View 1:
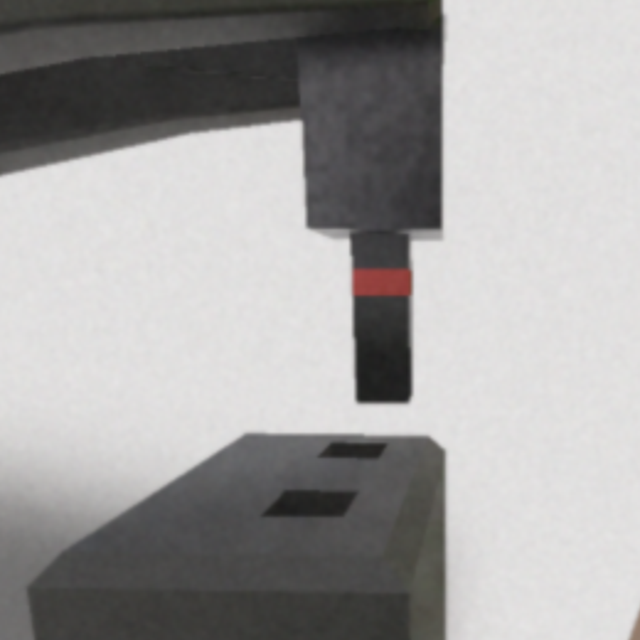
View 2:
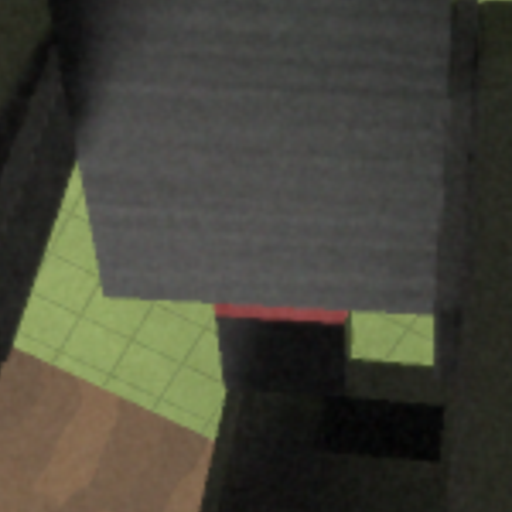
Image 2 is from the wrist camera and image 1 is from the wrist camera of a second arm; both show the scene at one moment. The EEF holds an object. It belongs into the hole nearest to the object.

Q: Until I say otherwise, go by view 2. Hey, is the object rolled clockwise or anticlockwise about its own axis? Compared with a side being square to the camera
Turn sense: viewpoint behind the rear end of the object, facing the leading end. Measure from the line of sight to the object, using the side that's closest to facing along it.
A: clockwise
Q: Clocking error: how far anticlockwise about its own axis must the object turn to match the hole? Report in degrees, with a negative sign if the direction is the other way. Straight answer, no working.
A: -1.9
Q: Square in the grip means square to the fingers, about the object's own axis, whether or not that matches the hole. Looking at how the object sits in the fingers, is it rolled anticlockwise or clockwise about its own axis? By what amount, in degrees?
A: clockwise, 0.1°
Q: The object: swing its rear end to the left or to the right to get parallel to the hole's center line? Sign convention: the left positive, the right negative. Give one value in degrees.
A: -0.6
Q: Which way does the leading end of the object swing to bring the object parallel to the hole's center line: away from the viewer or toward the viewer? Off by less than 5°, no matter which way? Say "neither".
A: neither
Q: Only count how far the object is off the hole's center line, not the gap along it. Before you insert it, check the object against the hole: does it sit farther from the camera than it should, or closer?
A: Farther
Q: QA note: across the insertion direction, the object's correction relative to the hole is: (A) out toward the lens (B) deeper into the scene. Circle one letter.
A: A
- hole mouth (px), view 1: [353, 450]
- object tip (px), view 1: [385, 400]
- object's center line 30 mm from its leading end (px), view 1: [378, 44]
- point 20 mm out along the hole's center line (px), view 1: [346, 213]
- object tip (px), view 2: [289, 368]
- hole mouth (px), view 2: [380, 427]
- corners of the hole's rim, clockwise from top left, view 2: [322, 394], [445, 405], [439, 462], [312, 451]
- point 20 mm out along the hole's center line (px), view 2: [382, 267]
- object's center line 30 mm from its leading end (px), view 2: [271, 100]
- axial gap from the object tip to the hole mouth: 3.8 mm
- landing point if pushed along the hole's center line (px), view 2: [290, 395]
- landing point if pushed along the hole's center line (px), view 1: [386, 439]
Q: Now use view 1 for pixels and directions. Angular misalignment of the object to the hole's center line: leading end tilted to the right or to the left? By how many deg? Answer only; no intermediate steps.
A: 0.0°
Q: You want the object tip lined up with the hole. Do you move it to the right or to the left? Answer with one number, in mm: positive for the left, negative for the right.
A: +3.2
